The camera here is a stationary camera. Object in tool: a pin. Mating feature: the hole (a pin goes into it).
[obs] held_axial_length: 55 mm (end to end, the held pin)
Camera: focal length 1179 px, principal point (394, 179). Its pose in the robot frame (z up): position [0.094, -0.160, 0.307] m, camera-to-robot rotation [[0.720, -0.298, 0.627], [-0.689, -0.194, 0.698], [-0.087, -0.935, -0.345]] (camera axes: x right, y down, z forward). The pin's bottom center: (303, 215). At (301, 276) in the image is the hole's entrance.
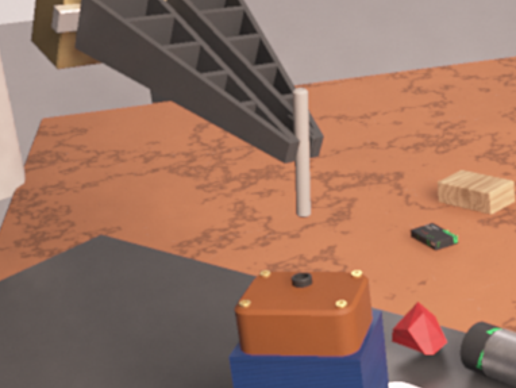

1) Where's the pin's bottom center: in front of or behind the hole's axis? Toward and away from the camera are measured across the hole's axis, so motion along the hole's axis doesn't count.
in front

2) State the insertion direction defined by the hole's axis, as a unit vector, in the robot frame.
[0.00, 0.00, -1.00]

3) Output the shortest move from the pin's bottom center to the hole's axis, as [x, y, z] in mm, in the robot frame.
[0.8, 7.9, 0.0]

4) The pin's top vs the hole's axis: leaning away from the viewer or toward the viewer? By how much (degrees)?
toward, 2 degrees

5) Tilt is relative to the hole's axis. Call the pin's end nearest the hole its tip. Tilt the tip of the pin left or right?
Right

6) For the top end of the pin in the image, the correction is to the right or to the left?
left

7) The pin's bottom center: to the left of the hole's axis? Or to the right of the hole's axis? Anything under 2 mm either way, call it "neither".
right

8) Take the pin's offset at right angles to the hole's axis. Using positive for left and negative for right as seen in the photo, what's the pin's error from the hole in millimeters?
-4.0 mm

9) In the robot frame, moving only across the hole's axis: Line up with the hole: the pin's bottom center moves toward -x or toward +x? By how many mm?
+x, 0.8 mm

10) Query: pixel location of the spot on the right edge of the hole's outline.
(308, 275)

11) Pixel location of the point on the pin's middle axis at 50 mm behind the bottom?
(300, 102)

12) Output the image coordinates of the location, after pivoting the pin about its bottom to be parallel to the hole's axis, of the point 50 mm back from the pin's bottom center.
(289, 102)
